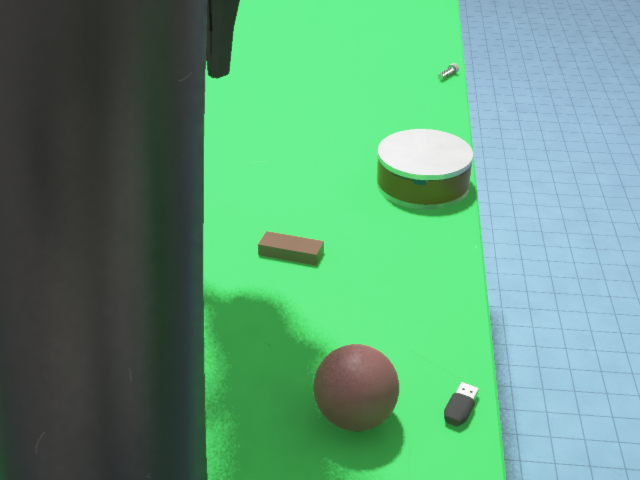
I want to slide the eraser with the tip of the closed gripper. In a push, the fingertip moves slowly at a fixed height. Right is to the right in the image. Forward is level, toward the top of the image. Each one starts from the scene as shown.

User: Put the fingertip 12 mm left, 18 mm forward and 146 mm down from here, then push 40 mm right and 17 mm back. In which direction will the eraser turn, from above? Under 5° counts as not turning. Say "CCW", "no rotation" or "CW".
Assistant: no rotation

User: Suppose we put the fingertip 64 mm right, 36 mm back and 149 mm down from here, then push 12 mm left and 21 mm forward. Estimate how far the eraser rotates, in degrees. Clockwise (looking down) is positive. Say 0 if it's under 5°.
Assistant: -23

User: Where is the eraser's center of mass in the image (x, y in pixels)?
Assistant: [291, 248]

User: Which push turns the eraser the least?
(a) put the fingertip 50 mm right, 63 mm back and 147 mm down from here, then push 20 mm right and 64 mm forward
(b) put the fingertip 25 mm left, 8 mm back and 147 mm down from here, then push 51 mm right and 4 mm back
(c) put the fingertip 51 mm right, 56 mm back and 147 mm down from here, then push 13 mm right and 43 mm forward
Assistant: (b)

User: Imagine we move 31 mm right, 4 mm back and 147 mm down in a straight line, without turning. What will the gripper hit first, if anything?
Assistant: The eraser

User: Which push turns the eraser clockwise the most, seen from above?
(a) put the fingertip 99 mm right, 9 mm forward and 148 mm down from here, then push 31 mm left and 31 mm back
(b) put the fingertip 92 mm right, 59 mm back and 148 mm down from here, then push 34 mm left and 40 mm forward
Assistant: (a)

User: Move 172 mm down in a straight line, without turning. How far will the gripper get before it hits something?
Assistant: About 152 mm

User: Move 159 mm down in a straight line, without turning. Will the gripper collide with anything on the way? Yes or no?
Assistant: Yes
